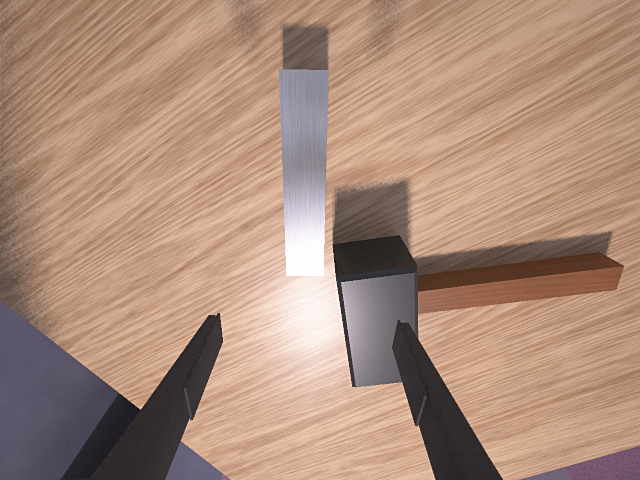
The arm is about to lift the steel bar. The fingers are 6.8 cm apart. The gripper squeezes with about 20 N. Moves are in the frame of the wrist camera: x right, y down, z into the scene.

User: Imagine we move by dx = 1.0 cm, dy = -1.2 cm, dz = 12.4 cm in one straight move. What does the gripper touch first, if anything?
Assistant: The mallet

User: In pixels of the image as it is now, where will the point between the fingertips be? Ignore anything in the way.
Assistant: (327, 269)

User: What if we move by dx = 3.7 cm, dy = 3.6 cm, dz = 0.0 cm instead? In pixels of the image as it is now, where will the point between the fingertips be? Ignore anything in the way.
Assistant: (403, 423)

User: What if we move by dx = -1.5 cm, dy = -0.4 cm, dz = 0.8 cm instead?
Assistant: (274, 315)

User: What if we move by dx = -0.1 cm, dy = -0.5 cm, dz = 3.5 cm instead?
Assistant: (309, 299)

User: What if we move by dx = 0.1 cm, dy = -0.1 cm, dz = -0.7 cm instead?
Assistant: (310, 334)

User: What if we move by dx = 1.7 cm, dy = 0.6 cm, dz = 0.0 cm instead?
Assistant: (353, 345)

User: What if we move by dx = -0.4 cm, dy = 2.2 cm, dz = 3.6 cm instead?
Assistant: (303, 352)

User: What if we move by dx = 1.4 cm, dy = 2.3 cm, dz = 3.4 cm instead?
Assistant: (339, 356)
